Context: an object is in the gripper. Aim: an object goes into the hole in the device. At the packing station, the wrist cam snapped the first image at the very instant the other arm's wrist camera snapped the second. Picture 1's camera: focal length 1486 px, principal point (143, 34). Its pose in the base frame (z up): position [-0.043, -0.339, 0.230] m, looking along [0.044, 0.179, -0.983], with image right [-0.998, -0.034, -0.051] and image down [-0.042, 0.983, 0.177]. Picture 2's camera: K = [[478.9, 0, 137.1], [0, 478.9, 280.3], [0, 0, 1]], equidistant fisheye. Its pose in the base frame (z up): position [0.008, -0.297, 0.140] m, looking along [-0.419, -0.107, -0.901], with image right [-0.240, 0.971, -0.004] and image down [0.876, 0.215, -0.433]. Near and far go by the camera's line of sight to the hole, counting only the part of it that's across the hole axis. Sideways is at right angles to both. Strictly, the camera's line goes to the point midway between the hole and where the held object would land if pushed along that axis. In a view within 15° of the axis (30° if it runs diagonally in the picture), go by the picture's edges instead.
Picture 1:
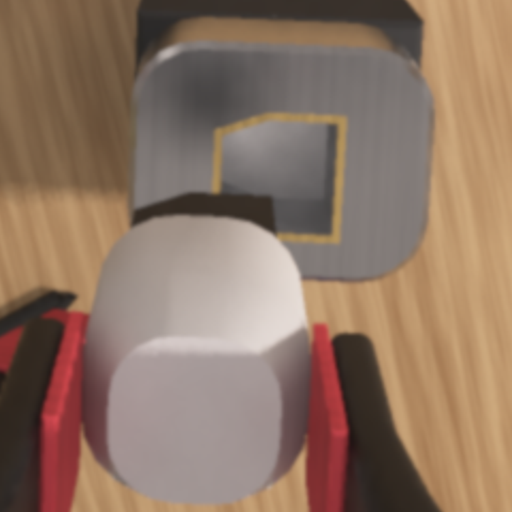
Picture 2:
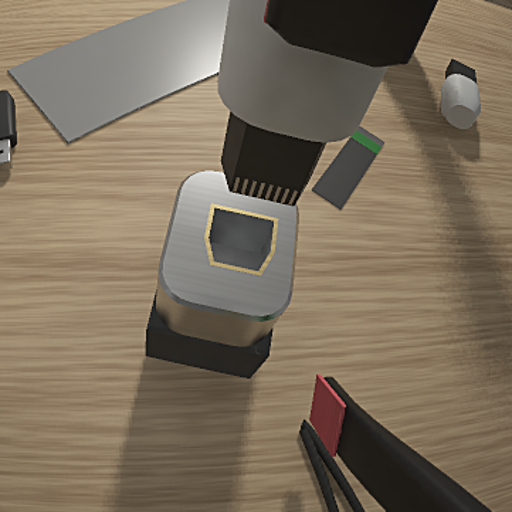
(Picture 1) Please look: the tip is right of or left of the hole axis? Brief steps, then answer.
Tip at (200, 258), hole at (277, 177)
Gap along the axis ≈ 38.1 mm
Pushed straight in, it lands at (204, 162)
Its miss has a component of 72.5 px left
Scale that way ≈ 7.79 px/mm
Offset = 72.5 / 7.79 = 9.3 mm
Answer: left

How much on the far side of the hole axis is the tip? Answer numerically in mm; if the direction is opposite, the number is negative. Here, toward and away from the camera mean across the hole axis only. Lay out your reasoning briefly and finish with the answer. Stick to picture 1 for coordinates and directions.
Picture 1: tip at (200, 258), hole at (277, 177)
Picture 2: tip at (265, 165), hole at (240, 239)
Let g be the gap along the axis, d the offset away from picture 1's camera, and s the offset to the right in picture 1
s ≈ -9.3 mm
In picture 1 it looks 7.2 mm out along the axis: 0.27 g + 0.96 d + 0.09 s = 7.2
In picture 2 it looks 12.5 mm out along the axis: 0.54 g + 0.21 d + 0.81 s = 12.5
Solving: g = 38.0 mm, d = -2.3 mm
Answer: -2.3

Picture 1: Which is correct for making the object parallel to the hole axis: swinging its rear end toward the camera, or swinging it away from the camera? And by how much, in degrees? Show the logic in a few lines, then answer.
Tip at (200, 258)
30 mm back along its center line: (195, 375)
If it were straight, that would be at (195, 375)
The difference has a component of 0.1 px toward the camera
At about 11.3 px/mm, that's 0.1 / 11.3 = 0.0 mm
Its rear end leans asin(0.0 / 30) = 0° that way
Answer: 0°

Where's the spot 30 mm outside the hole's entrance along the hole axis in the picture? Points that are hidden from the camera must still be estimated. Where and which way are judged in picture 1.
(288, 252)

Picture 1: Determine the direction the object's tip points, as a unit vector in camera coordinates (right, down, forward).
[0.05, -0.18, 0.98]

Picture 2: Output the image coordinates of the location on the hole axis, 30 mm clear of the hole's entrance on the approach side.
(269, 156)

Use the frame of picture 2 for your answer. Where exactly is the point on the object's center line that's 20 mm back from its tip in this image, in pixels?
(297, 67)

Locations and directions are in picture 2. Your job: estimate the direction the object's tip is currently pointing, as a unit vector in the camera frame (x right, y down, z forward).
[0.00, 0.43, 0.90]

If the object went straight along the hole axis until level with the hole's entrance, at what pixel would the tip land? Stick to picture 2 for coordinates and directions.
(227, 273)

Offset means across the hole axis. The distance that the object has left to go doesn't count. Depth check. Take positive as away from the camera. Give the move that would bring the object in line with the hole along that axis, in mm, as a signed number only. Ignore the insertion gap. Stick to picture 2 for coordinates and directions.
+9.6

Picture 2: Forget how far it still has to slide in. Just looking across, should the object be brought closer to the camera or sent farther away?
farther away
